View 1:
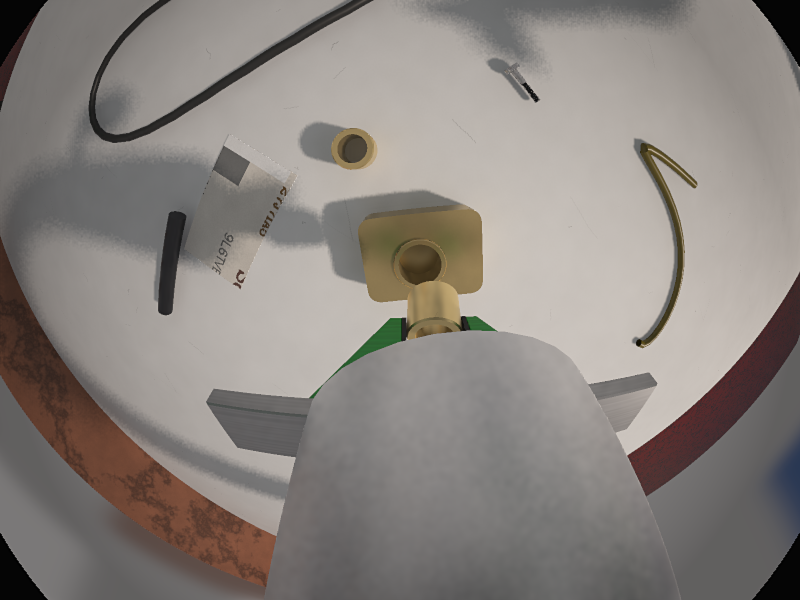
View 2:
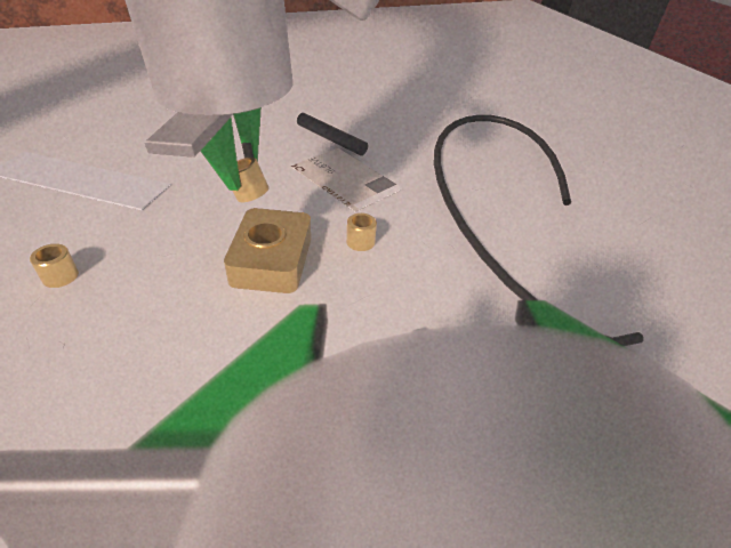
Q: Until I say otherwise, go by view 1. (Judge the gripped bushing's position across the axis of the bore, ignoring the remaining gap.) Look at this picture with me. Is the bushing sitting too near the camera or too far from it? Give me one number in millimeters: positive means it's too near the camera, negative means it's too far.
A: -4 mm
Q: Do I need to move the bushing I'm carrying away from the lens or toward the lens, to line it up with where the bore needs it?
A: I need to move it toward the lens.
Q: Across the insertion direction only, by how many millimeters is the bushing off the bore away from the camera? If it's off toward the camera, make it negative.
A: +4 mm
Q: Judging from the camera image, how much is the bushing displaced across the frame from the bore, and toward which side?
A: 3 mm toward the right
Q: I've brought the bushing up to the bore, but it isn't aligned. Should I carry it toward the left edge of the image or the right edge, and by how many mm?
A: The left edge, 3 mm
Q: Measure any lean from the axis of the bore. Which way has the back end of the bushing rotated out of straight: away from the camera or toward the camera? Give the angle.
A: Away from the camera, 19°
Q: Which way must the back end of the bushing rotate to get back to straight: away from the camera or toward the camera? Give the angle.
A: Toward the camera, 19°
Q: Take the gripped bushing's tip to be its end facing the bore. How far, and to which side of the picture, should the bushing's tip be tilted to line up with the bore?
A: 6° to the left
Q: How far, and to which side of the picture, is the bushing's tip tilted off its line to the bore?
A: 6° to the right
